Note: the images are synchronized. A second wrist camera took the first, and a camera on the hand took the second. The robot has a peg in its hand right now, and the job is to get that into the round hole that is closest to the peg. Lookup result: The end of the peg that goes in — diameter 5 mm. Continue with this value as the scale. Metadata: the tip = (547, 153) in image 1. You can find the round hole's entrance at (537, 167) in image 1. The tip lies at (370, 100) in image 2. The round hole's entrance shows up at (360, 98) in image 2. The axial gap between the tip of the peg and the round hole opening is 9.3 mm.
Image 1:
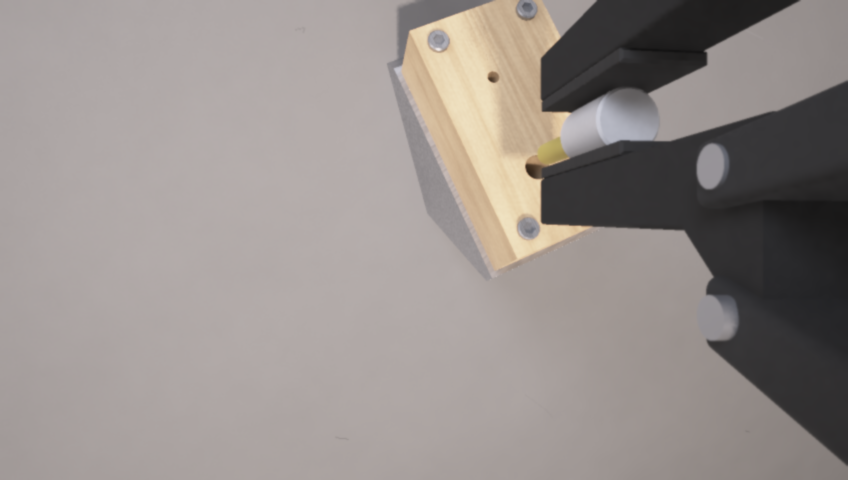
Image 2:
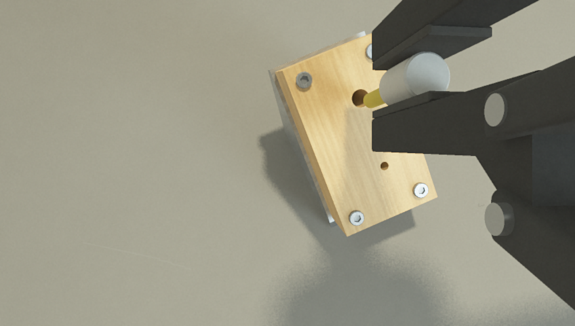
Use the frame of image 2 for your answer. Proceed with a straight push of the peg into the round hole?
Not yet. Swing the peg's back end 10 degrees down in the image, pivoting on its tip. Shift the peg 0.0006 m towards the camera. Then guide it straight in.
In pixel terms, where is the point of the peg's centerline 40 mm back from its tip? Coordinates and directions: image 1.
(628, 120)
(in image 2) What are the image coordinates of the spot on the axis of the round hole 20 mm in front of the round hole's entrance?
(380, 100)
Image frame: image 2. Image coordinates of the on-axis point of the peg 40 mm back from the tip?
(427, 76)
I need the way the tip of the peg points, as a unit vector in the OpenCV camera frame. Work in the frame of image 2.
[-0.14, 0.00, 0.99]
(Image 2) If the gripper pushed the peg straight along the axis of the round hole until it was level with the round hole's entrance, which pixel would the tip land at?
(362, 99)
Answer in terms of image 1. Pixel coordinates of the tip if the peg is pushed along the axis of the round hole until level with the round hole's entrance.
(535, 165)
